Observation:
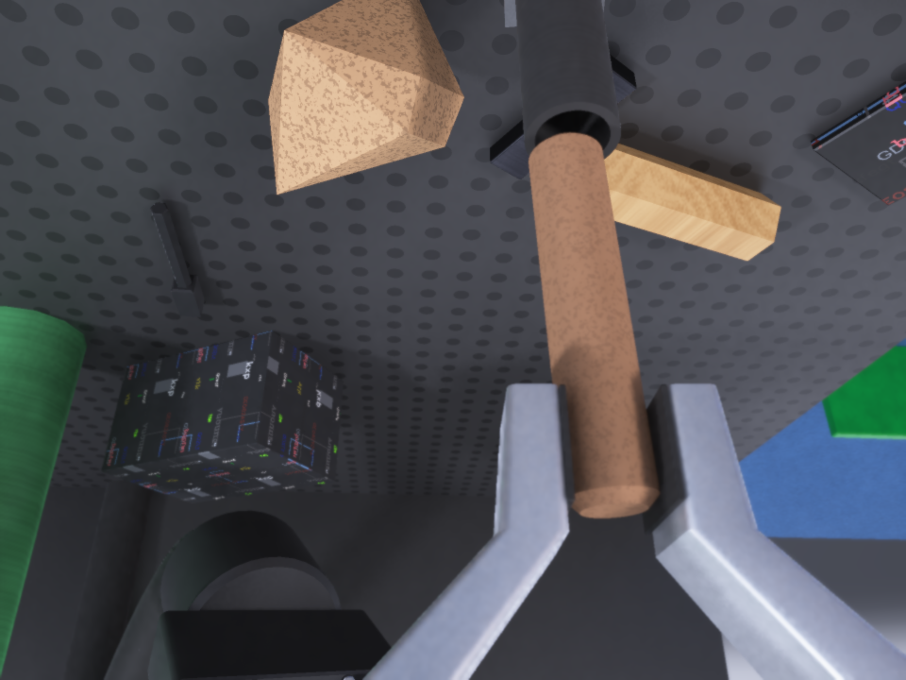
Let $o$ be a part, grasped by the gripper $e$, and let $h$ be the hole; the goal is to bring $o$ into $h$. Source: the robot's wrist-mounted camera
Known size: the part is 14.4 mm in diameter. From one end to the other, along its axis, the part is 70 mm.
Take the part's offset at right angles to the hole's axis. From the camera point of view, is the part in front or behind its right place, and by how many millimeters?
Behind, 1.3 mm
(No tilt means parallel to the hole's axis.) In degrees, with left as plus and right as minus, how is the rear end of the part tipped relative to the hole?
-2°
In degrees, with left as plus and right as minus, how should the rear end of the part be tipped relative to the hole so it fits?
+2°
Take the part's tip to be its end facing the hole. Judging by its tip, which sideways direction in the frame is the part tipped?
Left
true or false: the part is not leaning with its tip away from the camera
true
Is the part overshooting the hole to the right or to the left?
left
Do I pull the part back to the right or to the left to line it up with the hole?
right
